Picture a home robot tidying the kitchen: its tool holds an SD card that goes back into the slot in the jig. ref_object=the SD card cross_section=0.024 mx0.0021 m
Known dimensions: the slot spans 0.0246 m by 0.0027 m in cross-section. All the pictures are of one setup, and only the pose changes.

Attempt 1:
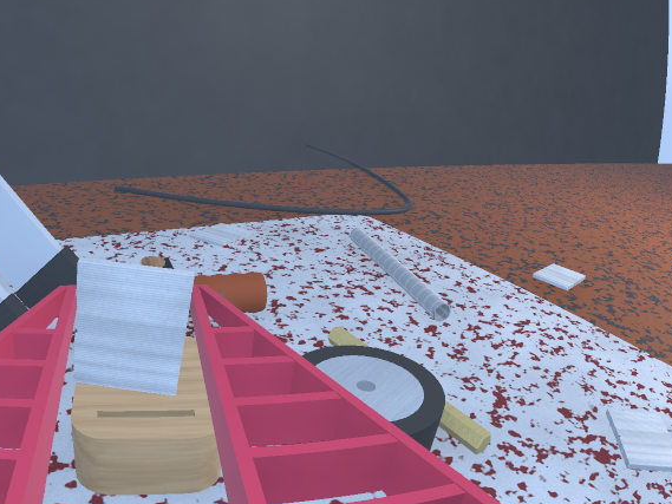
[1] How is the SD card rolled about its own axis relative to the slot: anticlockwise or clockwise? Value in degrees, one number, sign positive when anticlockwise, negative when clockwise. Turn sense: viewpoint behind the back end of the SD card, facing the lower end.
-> -7
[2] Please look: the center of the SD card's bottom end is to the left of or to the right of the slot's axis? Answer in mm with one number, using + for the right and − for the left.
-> -5.1
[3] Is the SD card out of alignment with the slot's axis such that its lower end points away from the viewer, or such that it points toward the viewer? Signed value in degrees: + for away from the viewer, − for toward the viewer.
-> +6

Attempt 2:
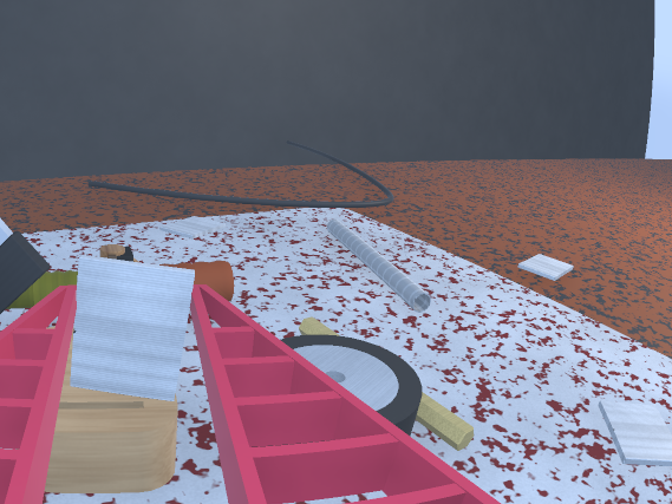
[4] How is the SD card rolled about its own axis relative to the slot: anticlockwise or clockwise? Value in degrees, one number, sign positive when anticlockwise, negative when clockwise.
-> -7
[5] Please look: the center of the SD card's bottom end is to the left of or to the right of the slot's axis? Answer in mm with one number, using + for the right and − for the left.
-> +7.4
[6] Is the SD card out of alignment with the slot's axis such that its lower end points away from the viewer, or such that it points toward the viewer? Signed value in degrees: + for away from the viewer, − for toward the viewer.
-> +1

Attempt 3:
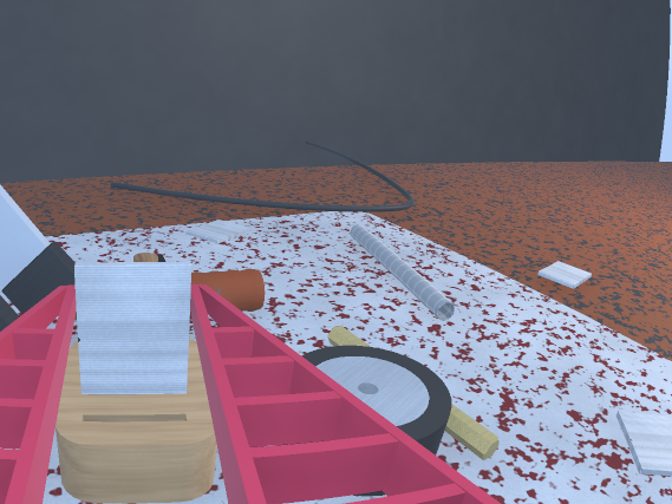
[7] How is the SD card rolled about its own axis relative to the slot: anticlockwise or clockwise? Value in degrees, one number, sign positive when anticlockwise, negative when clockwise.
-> 0
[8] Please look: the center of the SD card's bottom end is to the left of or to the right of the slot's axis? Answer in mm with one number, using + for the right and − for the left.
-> 0.0
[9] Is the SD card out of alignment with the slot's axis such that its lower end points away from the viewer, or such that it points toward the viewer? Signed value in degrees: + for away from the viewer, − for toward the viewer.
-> 0

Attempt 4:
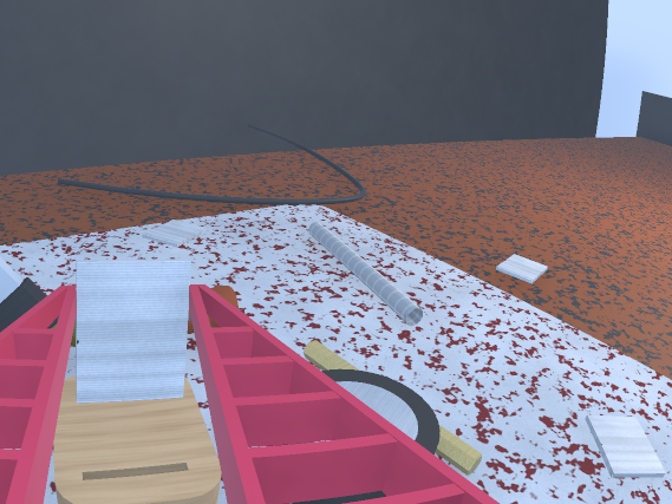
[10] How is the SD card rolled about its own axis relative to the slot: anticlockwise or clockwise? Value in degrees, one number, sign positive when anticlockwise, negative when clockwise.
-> +2
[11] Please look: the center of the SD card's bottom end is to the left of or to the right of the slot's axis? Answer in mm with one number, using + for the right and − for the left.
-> -1.2
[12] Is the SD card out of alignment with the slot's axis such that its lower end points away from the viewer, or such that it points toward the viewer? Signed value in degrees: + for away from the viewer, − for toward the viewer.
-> -11
